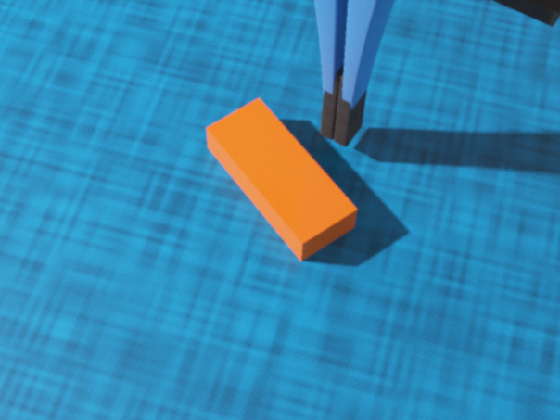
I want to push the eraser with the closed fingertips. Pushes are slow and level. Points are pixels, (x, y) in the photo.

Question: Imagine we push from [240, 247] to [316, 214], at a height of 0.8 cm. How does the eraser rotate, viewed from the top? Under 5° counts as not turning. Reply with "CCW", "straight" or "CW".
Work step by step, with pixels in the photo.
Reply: In the photo, it goes mostly right.
The center of mass is at [279, 177].
The push's line passes below the center of mass.
Pushing right, below the center of mass, turns it counterclockwise.
Answer: CCW
